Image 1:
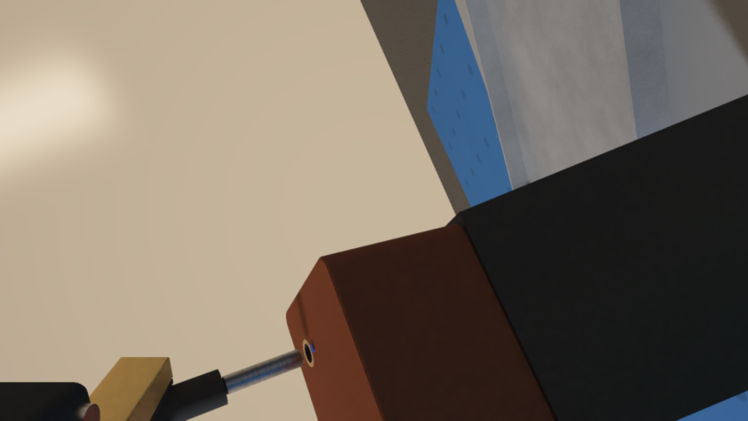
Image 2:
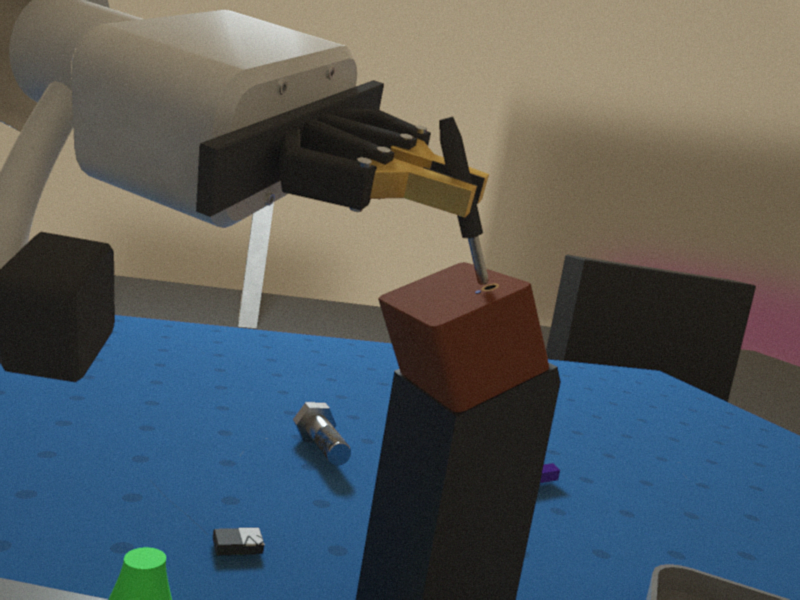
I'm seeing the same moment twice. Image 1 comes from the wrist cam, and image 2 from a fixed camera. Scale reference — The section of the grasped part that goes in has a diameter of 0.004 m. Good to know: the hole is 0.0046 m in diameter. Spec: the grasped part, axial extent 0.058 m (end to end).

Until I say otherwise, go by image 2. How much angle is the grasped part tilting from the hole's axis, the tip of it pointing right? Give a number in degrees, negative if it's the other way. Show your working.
Tip at (483, 283)
50 mm back along its center line: (451, 143)
If it were straight, that would be at (449, 144)
The difference has a component of 2.8 px right
At about 3.04 px/mm, that's 2.8 / 3.04 = 0.9 mm
Its back end leans asin(0.9 / 50) = 1° that way, so its tip points left
Final answer: -1

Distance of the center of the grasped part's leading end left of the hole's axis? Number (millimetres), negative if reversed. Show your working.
Tip at (483, 283), hole at (490, 287)
Gap along the axis ≈ 2.1 mm
Pushed straight in, it lands at (485, 288)
Its miss has a component of 5.5 px left
Scale that way ≈ 2.85 px/mm
Offset = 5.5 / 2.85 = 1.9 mm
Final answer: 1.9

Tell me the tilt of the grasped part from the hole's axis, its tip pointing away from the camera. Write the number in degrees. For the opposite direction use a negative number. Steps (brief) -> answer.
If it were straight, the grasped part would be seen about 70° from end-on
It's seen about 73° from end-on
Its back end leans 73 - 70 = 3° away from the camera, so its tip points toward the camera
Final answer: -3

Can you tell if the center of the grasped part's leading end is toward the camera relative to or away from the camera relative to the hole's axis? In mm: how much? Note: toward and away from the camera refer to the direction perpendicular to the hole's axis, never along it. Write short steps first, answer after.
Image 2: tip at (483, 283), hole at (490, 287)
Image 1: tip at (302, 356), hole at (308, 353)
Let g be the gap along the axis, d the offset away from image 2's camera, and s the offset to the right in image 2
s ≈ -1.9 mm
In image 2 it looks 1.9 mm out along the axis: 0.94 g + 0.34 d = 1.9
In image 1 it looks 0.3 mm across the axis (down is positive): 0.95 d - 0.31 s = 0.3
Solving: g = 2.1 mm, d = -0.3 mm
Final answer: Toward, 0.3 mm
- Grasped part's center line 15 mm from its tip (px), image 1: (236, 381)
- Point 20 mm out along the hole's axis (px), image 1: (221, 381)
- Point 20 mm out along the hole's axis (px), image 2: (477, 234)
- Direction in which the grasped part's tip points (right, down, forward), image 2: [0.25, 0.93, 0.28]
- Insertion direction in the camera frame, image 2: [0.27, 0.91, 0.33]
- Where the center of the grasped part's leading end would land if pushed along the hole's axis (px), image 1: (310, 353)
